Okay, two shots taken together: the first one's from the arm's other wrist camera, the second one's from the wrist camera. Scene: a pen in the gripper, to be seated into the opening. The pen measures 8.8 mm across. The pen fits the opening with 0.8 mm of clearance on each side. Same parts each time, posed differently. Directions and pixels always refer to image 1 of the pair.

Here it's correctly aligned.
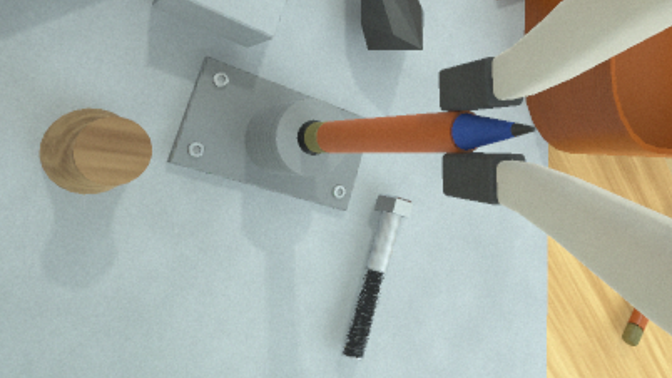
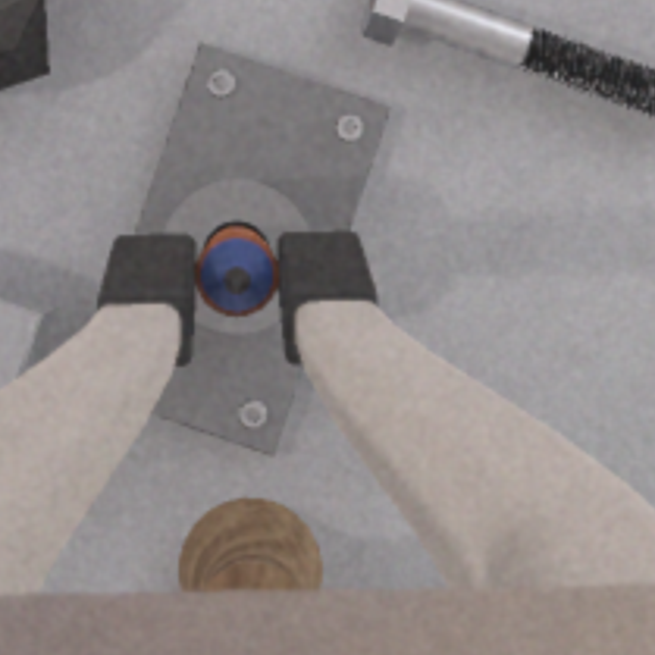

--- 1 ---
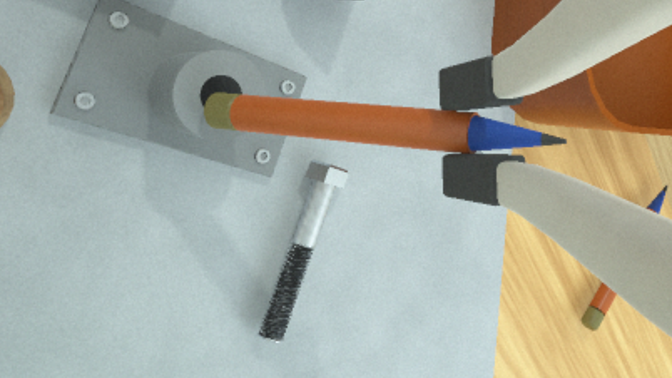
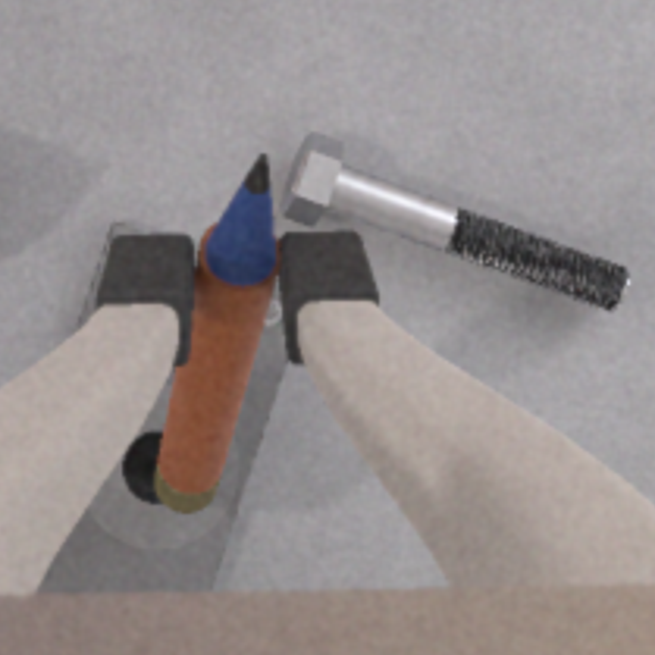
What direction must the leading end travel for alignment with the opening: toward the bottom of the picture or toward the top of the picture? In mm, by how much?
3.8 mm up
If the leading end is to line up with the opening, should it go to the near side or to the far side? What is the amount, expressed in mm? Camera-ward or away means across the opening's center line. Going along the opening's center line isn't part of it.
1.8 mm to the far side

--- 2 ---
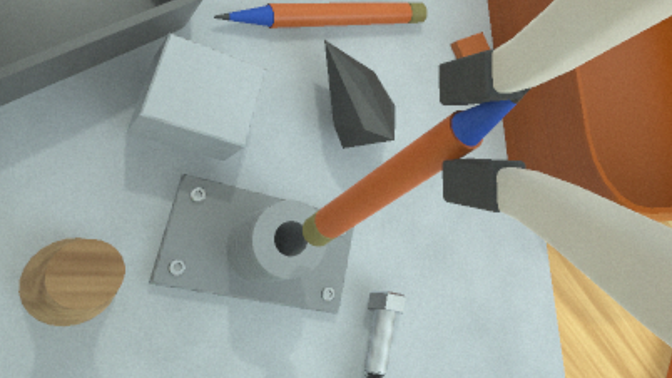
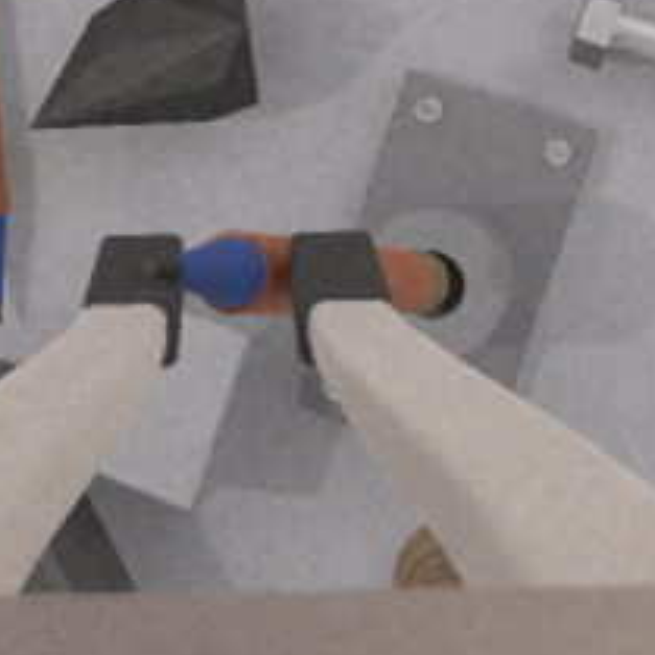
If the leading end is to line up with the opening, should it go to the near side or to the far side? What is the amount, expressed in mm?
1.4 mm to the near side
